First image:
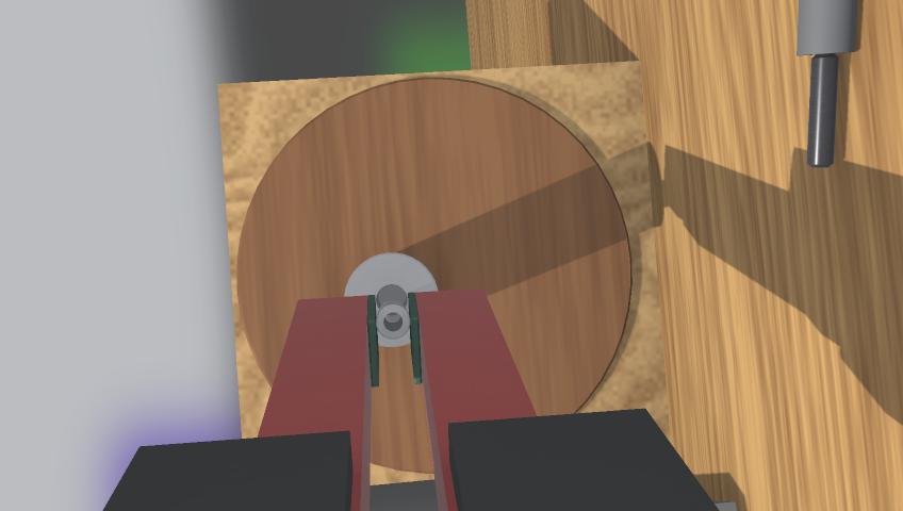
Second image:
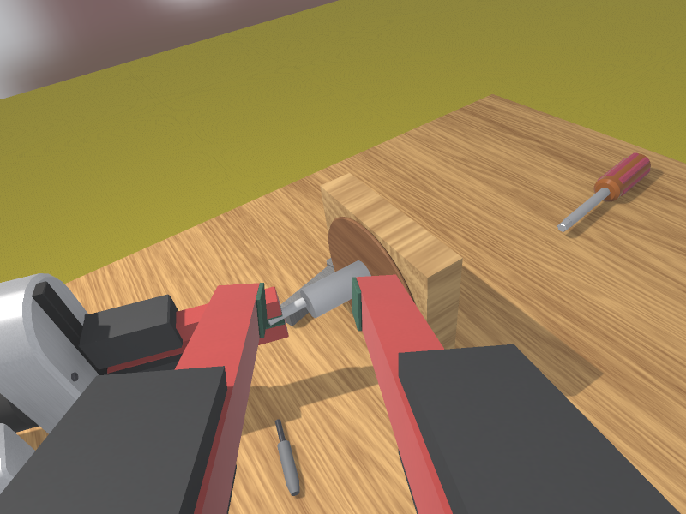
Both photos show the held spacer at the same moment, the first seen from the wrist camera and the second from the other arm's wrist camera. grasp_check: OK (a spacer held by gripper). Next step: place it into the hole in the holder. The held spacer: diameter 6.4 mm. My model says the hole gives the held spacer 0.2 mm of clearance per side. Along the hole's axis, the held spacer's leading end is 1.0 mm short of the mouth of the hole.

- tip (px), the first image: (392, 314)
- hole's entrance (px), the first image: (391, 299)
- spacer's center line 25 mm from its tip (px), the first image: (393, 321)
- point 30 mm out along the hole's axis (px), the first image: (391, 305)
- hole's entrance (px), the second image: (307, 304)
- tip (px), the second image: (304, 301)
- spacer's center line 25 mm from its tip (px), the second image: (269, 320)
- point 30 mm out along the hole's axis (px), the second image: (266, 326)
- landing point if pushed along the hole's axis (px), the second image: (305, 301)
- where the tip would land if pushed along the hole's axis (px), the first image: (392, 314)

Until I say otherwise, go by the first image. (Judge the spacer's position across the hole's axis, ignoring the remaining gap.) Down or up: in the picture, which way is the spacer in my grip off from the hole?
down
